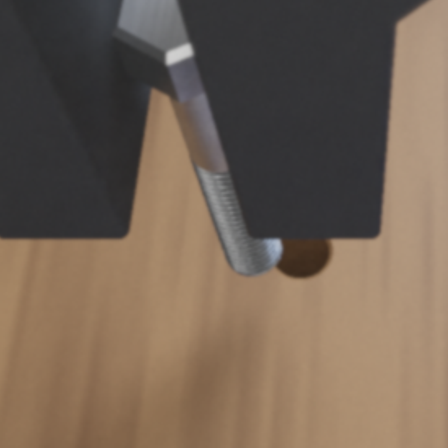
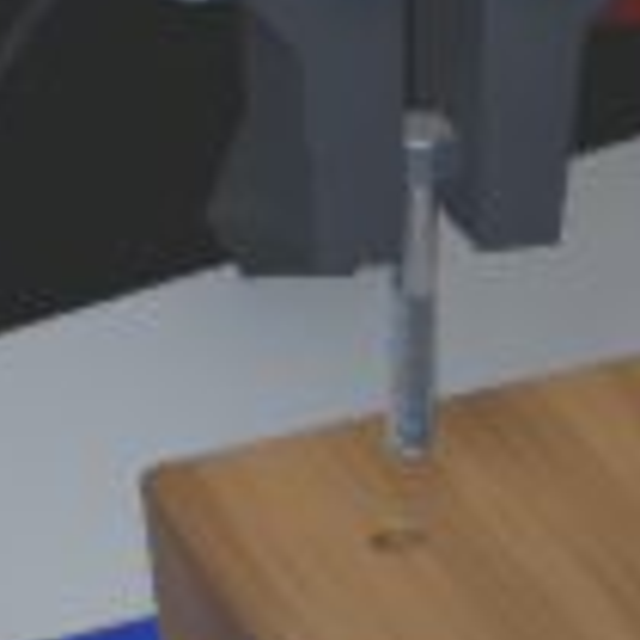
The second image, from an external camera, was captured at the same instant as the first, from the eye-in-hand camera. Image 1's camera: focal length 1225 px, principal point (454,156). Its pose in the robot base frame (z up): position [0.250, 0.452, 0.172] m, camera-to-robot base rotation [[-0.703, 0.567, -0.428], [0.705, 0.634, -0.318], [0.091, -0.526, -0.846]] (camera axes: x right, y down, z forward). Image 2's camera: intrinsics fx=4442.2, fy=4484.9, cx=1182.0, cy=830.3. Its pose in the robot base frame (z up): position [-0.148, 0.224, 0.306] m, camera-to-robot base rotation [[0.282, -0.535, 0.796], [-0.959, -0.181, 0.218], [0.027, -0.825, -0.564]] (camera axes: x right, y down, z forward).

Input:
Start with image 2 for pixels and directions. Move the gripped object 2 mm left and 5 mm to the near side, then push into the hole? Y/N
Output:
No. Tilt the gripped object's rear end 5° left and 2° to the near side, pivoting on its lower end. Then make that move, and slide it straight in.
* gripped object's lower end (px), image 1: (253,253)
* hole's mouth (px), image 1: (300,251)
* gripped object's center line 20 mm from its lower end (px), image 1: (216,131)
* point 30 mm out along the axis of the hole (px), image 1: (294,67)
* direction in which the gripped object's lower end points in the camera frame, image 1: [0.00, 0.52, 0.85]
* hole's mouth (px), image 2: (398,538)
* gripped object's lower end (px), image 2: (410,442)
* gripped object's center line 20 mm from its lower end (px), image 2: (413,266)
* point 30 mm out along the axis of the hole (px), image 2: (377,279)
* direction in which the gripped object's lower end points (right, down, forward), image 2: [-0.10, 0.85, 0.52]
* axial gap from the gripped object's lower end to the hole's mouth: 8 mm
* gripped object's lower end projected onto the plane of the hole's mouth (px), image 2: (416,510)
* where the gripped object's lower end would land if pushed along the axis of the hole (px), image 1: (257,292)
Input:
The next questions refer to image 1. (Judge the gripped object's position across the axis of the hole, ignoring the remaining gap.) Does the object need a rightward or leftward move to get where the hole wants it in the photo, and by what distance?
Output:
Rightward, 4 mm
